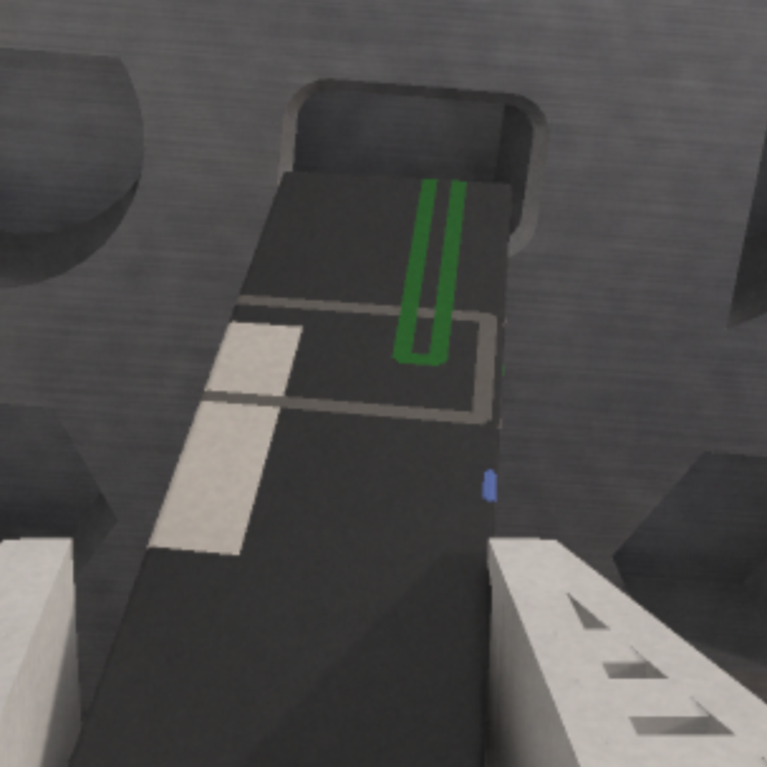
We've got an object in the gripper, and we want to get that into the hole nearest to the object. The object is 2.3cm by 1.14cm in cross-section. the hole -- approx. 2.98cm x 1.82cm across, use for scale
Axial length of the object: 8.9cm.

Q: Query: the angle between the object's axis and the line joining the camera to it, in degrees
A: 29.0
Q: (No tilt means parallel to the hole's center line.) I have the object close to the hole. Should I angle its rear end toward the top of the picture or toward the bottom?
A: Top
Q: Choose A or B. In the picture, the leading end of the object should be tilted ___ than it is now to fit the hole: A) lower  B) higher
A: A
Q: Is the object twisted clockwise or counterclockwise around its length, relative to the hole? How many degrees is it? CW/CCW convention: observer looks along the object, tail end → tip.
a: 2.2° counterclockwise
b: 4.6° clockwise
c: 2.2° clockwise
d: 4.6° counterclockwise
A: d
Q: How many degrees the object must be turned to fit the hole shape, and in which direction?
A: 4.6° clockwise
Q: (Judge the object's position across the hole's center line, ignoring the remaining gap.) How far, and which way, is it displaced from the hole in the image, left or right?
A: 5 mm left
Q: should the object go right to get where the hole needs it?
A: yes
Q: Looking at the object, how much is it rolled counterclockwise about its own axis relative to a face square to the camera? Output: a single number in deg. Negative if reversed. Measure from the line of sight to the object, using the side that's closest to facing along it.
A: 8.2
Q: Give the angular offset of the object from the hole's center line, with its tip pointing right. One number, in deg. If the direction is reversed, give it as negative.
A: 9.3
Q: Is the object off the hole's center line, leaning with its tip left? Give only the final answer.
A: No
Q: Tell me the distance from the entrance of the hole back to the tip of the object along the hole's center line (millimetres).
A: 32
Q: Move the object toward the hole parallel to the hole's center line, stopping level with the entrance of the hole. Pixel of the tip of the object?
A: [375, 150]
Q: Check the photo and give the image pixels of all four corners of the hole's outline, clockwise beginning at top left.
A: [299, 90], [540, 109], [519, 249], [287, 231]
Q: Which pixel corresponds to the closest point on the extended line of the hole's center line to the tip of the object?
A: [439, 247]
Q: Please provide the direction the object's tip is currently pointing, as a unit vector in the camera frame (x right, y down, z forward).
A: [0.16, -0.52, 0.84]
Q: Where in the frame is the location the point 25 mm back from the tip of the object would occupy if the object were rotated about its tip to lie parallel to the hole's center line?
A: [417, 305]
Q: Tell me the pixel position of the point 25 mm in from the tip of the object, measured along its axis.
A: [368, 359]
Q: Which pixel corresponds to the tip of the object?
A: [395, 222]
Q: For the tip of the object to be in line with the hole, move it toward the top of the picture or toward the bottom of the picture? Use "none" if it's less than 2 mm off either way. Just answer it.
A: Down
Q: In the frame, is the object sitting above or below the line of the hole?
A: Above
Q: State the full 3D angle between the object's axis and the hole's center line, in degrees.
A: 15.5
